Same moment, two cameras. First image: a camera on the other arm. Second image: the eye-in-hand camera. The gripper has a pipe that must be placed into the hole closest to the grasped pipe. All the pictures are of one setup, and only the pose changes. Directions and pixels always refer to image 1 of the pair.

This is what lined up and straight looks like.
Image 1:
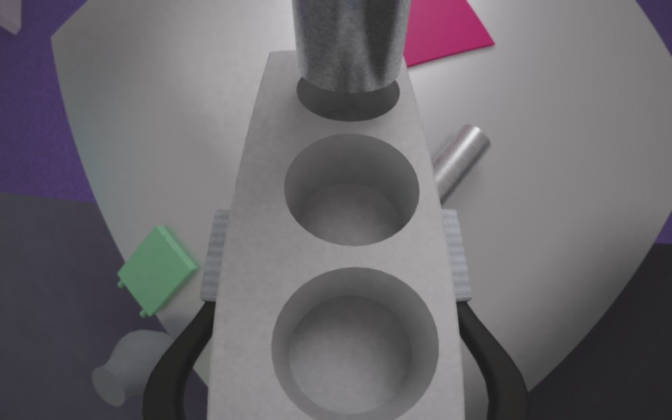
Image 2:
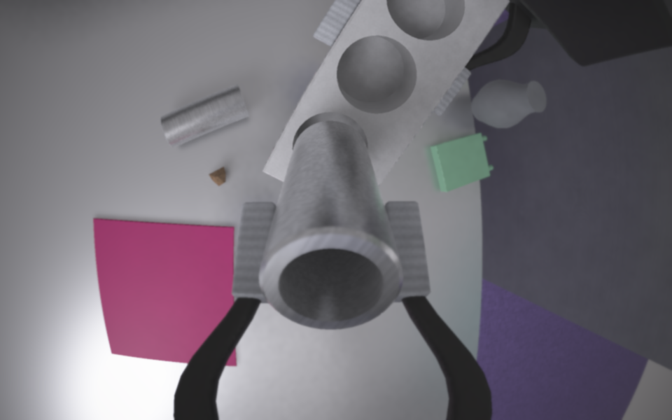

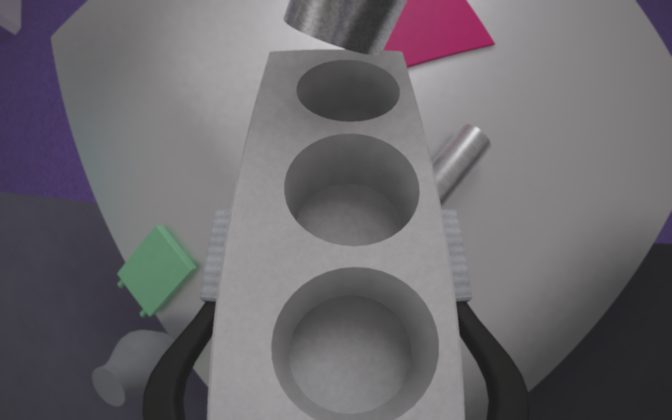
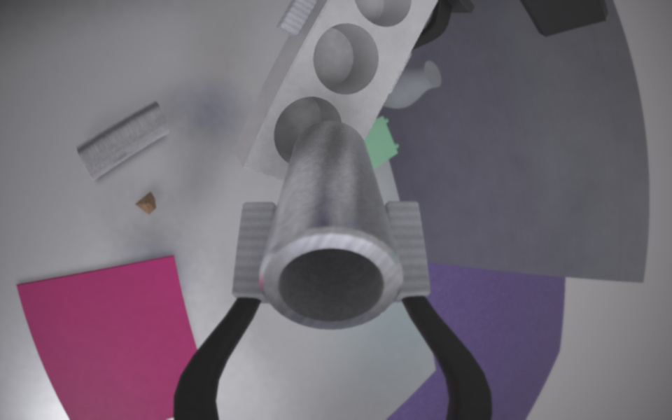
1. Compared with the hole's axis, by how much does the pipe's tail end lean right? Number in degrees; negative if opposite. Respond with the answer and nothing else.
20.4

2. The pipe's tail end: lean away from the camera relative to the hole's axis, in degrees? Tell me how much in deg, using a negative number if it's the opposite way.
15.8

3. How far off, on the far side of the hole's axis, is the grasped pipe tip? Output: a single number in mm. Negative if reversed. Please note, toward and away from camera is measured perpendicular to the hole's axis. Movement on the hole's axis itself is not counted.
4

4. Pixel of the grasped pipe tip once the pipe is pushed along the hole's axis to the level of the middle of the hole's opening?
(333, 78)

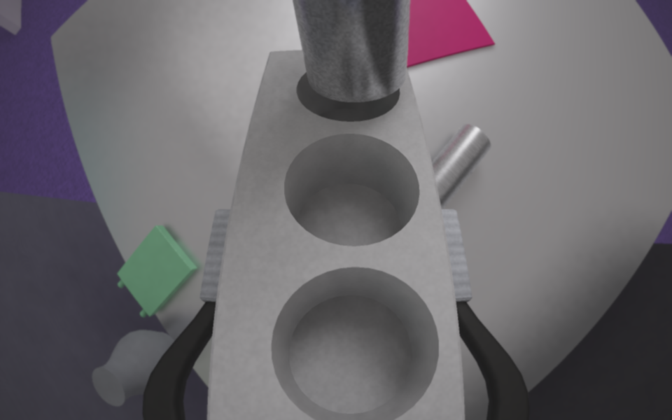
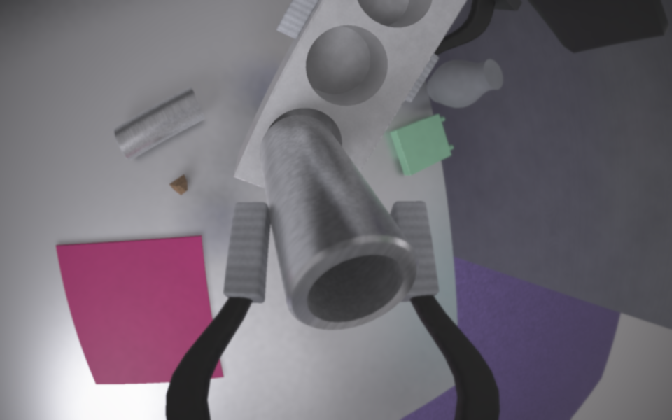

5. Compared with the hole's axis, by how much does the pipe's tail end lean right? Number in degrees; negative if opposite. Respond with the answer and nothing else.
-5.3

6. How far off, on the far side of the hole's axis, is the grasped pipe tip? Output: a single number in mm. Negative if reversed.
1

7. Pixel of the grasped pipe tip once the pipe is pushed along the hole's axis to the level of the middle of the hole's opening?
(355, 84)
